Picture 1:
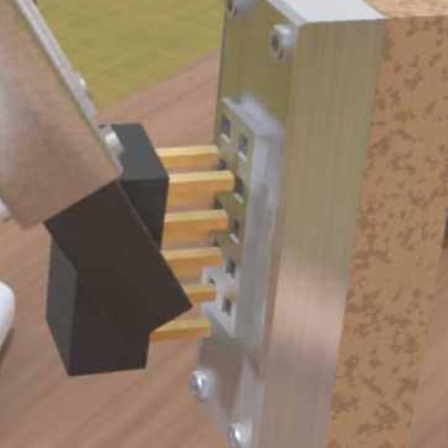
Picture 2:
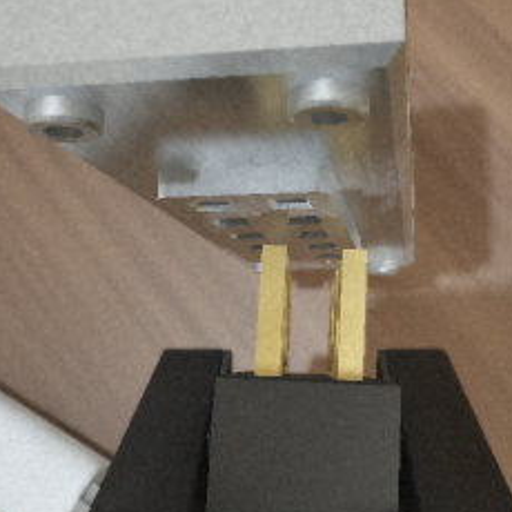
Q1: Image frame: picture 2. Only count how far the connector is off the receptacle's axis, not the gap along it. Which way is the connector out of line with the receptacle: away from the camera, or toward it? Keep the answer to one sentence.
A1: It is out of line away from the camera.

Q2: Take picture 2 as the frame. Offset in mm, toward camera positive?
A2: -1.8 mm

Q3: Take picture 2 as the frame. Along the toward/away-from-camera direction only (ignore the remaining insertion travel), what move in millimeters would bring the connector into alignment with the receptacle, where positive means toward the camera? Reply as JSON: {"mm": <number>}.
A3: {"mm": 1.8}

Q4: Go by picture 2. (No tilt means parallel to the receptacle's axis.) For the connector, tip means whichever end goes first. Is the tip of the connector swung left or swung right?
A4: It's swung right.

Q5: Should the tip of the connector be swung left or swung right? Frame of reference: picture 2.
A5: It should be swung left.

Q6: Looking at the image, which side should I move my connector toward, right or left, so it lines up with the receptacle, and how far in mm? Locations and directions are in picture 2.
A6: Left, 4.1 mm

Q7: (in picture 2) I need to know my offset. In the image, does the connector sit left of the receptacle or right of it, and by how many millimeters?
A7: Right of it, 4.1 mm

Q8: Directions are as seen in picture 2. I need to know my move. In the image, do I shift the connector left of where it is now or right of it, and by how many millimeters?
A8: Left of it, 4.1 mm
